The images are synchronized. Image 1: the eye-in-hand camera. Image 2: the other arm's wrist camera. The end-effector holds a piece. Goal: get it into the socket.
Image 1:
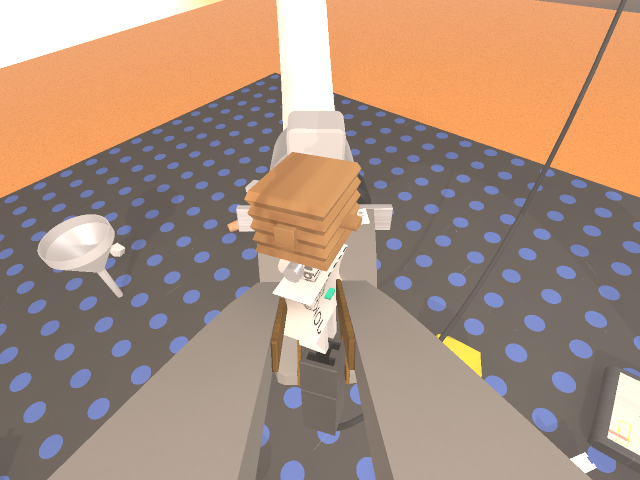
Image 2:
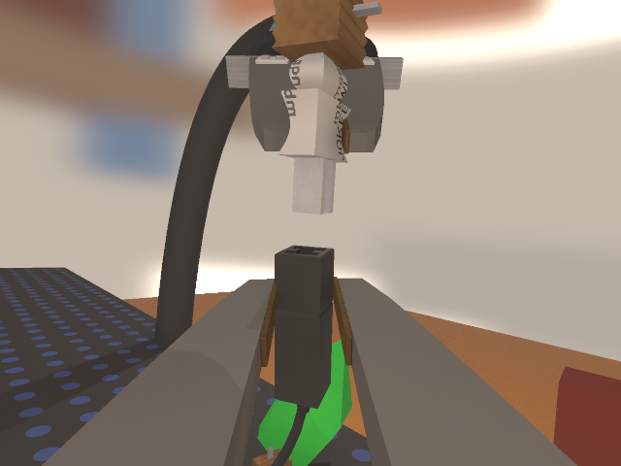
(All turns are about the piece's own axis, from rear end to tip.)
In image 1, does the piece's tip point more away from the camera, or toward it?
away
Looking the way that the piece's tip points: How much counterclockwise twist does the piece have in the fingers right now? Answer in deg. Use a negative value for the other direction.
-26
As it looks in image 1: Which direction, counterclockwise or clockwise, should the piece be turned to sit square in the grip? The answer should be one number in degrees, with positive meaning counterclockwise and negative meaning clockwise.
26
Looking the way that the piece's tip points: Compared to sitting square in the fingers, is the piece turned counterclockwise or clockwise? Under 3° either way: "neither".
clockwise
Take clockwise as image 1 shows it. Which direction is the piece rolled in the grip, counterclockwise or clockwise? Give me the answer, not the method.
clockwise
